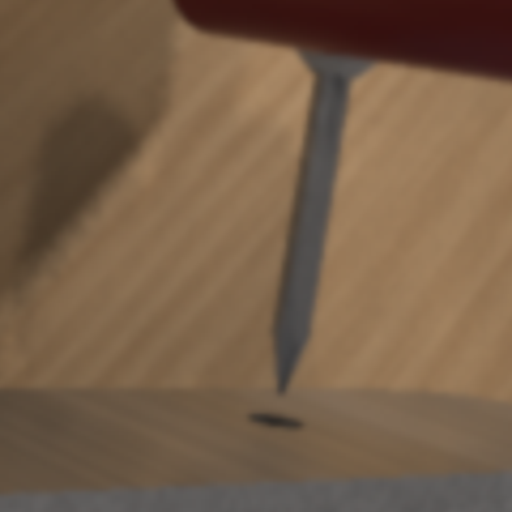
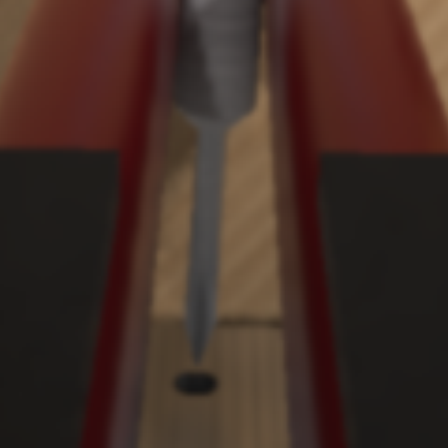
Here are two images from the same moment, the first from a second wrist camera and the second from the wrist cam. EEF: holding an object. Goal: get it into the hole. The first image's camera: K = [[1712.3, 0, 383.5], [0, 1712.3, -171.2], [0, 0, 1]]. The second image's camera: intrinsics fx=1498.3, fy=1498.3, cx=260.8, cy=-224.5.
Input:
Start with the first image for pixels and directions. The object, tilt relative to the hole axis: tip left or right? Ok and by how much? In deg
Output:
Left, 0.4 deg
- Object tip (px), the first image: (280, 394)
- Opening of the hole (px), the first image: (276, 421)
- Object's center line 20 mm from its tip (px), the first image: (326, 118)
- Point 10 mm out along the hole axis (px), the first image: (298, 280)
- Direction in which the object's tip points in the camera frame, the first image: [-0.16, 0.97, -0.18]
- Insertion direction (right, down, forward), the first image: [-0.15, 0.98, -0.15]
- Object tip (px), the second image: (197, 364)
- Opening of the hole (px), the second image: (195, 383)
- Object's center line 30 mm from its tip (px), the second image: (218, 50)
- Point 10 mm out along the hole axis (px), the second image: (200, 282)
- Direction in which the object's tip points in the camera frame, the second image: [-0.07, 0.99, 0.15]
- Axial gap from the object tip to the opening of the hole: 1.9 mm
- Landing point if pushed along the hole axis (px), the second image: (196, 383)
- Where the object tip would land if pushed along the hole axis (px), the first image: (276, 421)

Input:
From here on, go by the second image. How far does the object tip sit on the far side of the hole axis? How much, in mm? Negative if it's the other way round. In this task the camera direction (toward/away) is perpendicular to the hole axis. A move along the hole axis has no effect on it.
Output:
0.0
